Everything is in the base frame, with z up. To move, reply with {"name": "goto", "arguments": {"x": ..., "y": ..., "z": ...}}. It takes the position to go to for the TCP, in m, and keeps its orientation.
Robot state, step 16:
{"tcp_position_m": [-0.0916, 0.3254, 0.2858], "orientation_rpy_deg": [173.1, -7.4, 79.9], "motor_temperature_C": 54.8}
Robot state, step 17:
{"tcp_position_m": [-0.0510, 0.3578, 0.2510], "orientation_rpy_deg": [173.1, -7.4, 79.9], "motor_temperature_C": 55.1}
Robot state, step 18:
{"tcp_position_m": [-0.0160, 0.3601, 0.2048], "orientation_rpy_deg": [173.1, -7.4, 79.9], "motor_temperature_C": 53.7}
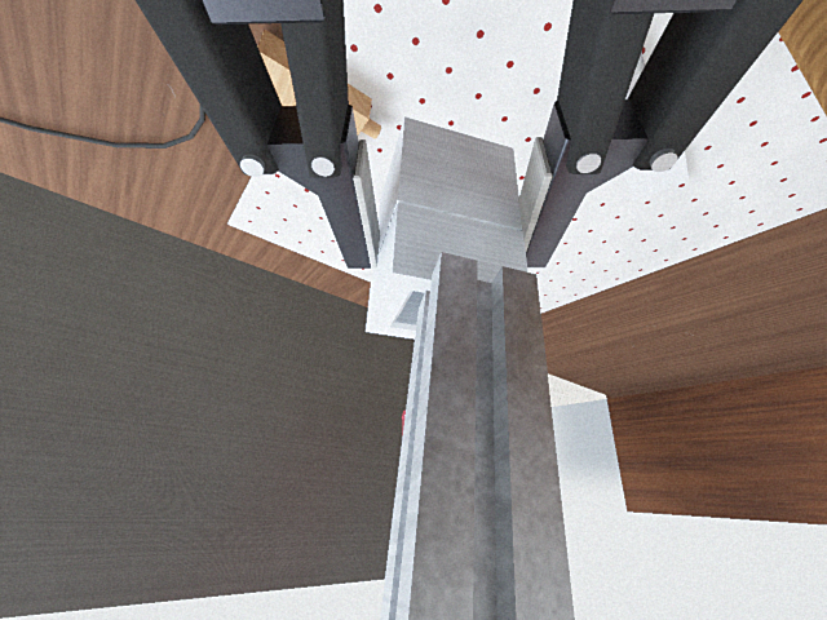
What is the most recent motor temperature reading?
53.7 C
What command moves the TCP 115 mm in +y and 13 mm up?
{"name": "goto", "arguments": {"x": -0.0160, "y": 0.4751, "z": 0.2178}}
